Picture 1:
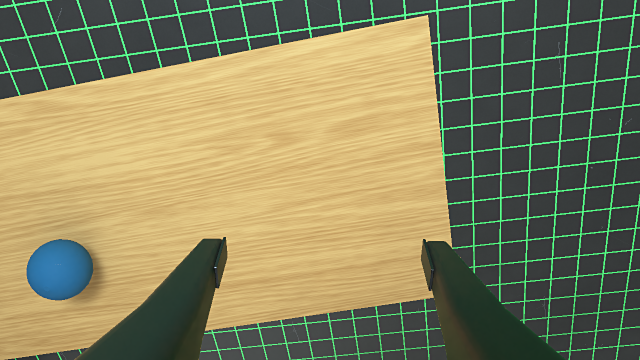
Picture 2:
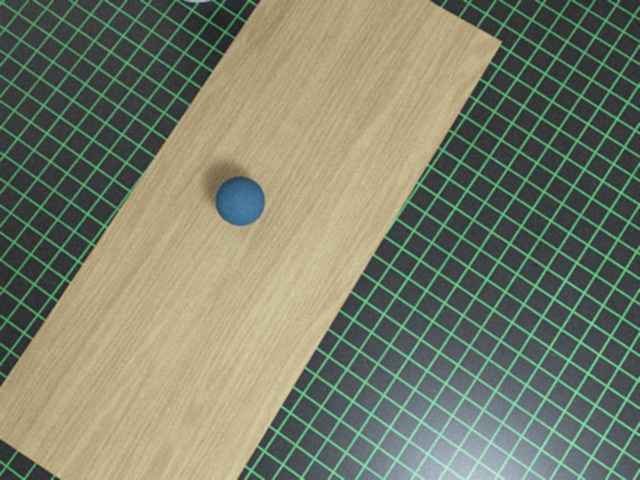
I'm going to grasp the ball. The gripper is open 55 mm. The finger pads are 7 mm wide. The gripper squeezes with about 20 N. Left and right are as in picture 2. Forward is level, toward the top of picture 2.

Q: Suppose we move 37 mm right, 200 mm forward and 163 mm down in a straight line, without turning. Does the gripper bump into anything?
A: No
